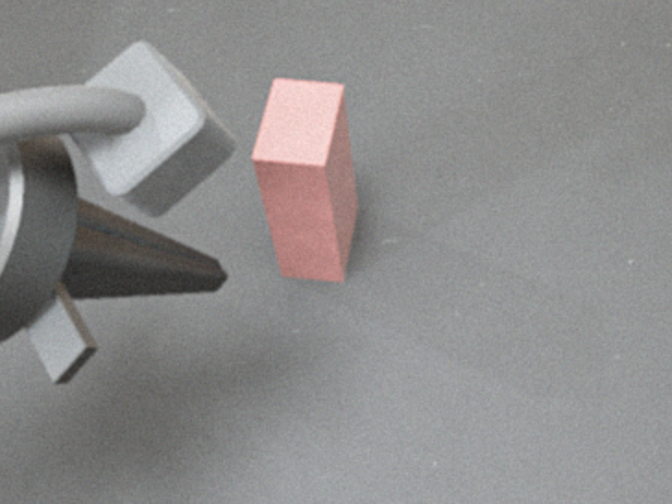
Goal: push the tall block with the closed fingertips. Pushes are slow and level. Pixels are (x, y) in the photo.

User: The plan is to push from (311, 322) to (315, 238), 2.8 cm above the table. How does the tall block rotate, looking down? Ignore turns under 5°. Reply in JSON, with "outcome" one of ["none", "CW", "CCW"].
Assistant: {"outcome": "none"}
